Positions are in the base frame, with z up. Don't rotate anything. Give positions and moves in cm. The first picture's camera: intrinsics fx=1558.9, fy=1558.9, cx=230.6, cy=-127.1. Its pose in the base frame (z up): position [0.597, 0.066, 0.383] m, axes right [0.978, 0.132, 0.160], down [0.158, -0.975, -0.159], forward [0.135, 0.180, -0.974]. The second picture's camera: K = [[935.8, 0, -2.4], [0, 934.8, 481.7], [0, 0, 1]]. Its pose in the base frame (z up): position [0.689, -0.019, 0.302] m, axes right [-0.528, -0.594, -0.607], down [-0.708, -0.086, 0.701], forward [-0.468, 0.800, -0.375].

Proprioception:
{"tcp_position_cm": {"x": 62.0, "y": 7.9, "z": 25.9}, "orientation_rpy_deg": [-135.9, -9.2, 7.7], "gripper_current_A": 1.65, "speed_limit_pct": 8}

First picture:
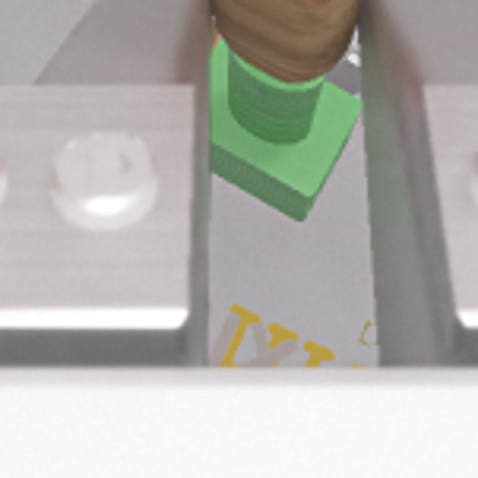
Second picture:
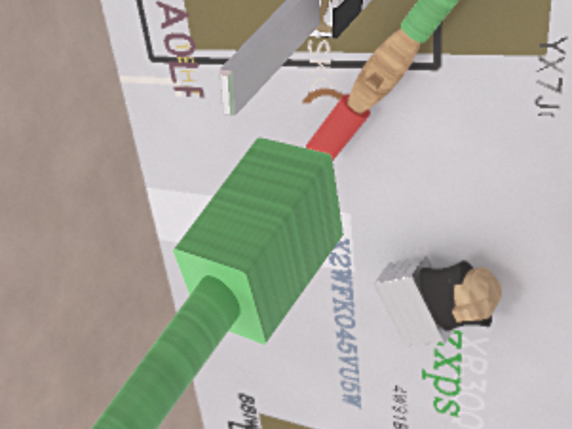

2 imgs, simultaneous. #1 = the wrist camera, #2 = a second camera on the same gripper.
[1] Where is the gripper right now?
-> {"x": 62.0, "y": 7.9, "z": 25.9}

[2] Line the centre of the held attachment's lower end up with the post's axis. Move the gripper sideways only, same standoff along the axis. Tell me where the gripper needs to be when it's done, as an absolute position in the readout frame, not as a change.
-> {"x": 63.4, "y": 9.1, "z": 25.9}

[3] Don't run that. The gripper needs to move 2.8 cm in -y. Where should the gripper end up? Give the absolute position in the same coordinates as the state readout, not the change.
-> {"x": 62.0, "y": 5.1, "z": 25.9}
